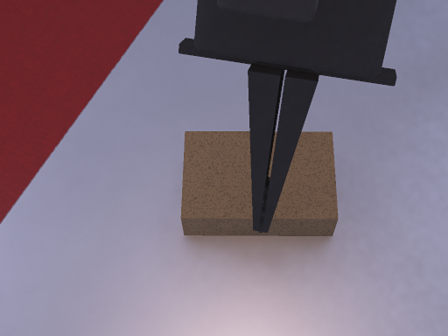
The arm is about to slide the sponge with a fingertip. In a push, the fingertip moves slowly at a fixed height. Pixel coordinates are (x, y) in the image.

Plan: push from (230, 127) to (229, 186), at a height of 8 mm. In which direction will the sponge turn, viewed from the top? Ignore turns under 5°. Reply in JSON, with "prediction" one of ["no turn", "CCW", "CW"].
{"prediction": "CCW"}
